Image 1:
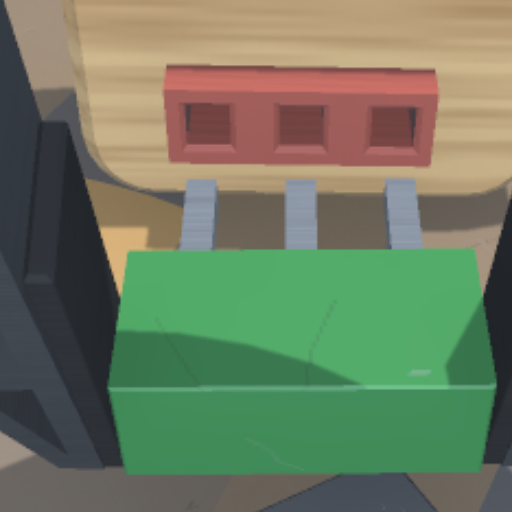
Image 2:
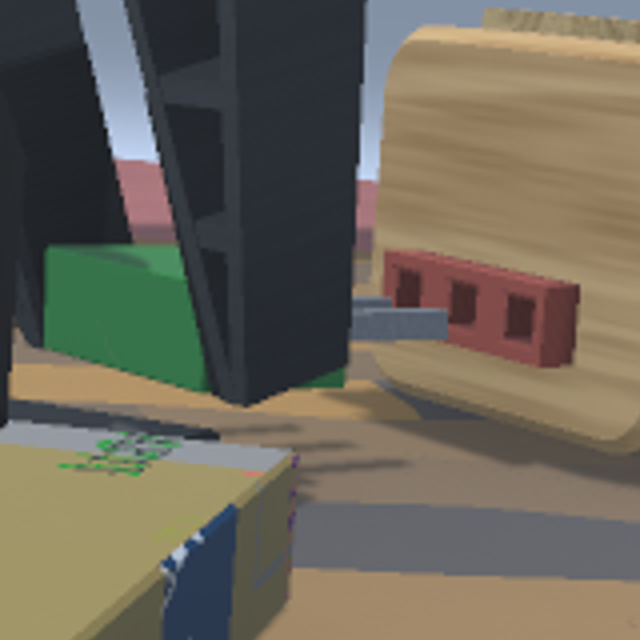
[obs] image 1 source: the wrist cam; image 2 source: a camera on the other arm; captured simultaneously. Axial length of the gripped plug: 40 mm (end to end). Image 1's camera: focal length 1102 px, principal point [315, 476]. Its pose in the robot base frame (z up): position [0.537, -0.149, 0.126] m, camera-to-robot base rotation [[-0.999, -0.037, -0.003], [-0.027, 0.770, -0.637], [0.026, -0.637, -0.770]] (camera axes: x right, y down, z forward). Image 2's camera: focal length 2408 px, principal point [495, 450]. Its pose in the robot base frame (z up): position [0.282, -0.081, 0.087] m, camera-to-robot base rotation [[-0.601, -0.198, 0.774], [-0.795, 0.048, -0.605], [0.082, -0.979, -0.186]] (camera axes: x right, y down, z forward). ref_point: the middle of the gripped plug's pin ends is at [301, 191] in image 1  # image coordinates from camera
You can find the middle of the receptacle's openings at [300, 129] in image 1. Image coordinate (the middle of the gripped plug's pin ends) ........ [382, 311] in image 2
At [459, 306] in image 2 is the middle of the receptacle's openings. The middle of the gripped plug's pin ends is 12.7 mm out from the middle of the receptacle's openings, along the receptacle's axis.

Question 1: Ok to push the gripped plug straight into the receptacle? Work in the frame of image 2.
Yes. It's lined up and straight, so guide it straight in.
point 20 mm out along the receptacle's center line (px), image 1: [301, 226]
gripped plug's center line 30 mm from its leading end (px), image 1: [302, 364]
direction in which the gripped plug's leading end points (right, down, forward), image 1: [-0.01, -0.77, 0.64]
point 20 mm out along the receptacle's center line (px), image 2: [338, 309]
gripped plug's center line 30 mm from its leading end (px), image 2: [188, 315]
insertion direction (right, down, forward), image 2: [0.77, -0.06, 0.64]
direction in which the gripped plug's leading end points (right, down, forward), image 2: [0.77, -0.06, 0.64]
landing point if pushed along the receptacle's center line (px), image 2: [458, 309]
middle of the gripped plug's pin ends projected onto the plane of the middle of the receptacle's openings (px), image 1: [300, 132]
